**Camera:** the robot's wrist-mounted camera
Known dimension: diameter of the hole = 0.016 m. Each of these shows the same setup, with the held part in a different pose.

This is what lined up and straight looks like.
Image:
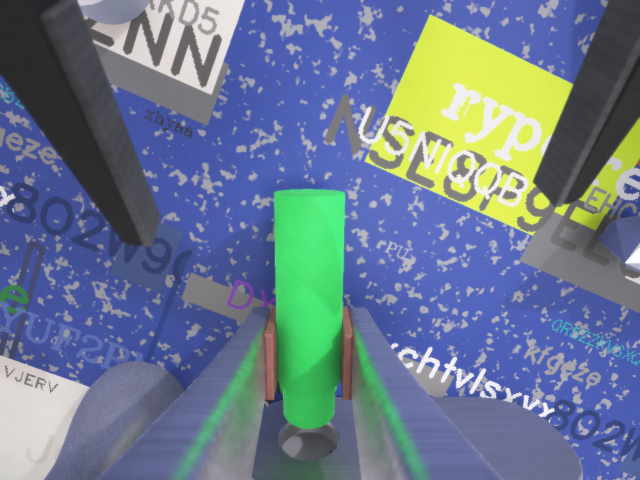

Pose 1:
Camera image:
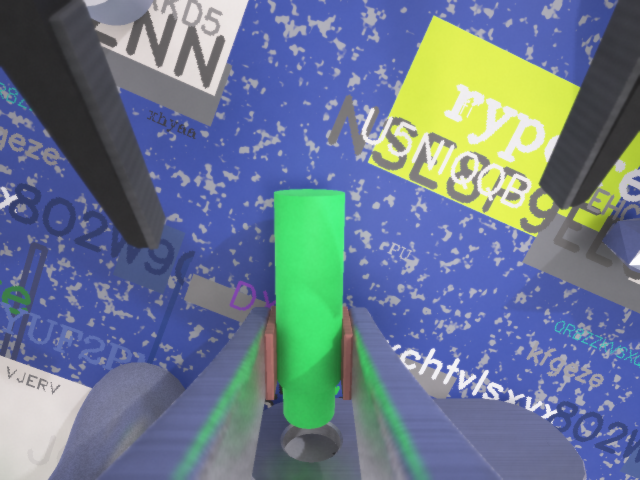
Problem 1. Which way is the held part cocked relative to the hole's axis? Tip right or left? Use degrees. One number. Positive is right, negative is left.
0
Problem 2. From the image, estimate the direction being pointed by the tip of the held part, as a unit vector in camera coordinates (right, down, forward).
[-0.01, 0.98, 0.22]

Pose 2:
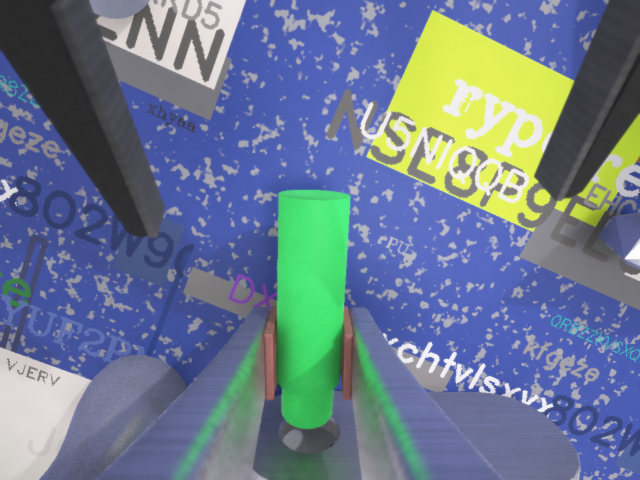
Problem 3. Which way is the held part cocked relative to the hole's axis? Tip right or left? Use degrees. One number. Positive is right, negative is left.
-1
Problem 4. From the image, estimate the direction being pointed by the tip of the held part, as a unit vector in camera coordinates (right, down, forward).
[-0.04, 0.97, 0.25]

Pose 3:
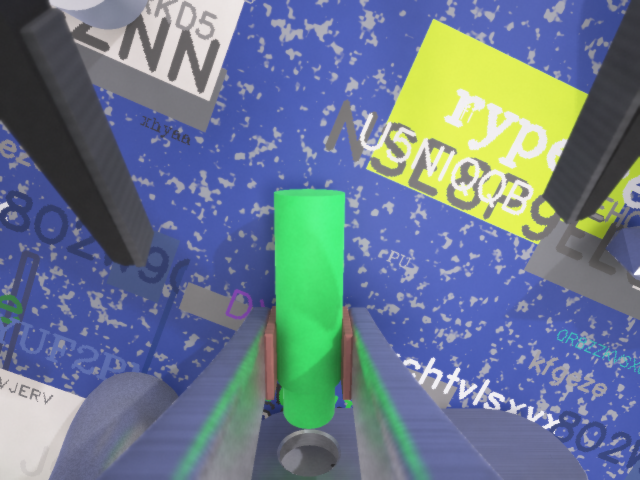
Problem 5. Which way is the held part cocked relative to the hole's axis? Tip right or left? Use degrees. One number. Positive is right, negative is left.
0
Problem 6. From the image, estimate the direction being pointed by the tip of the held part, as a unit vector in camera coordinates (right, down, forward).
[-0.01, 0.98, 0.22]

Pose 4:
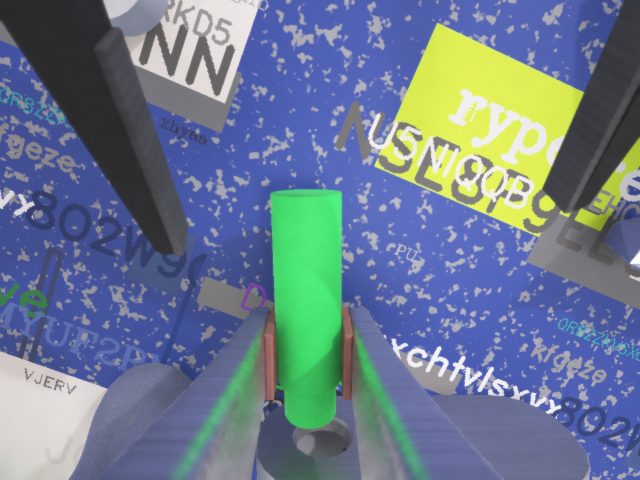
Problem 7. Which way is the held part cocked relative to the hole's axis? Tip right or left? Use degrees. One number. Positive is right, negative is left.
1
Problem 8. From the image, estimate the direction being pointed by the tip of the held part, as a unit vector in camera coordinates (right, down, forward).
[0.01, 0.97, 0.22]

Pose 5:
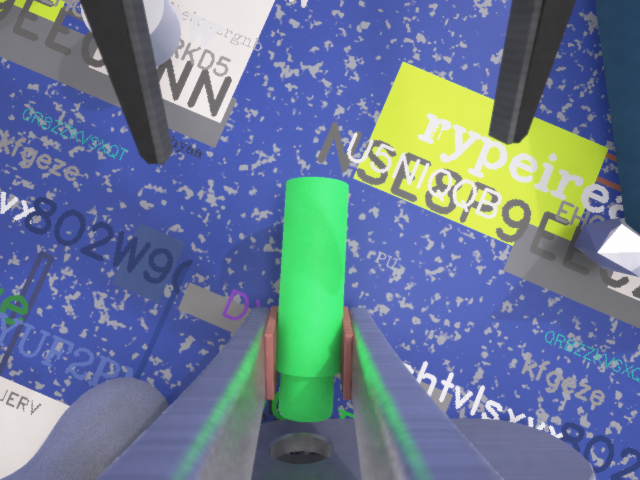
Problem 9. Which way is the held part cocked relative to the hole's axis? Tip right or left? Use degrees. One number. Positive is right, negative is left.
-3
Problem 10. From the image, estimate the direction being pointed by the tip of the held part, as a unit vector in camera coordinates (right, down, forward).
[-0.05, 0.99, -0.09]
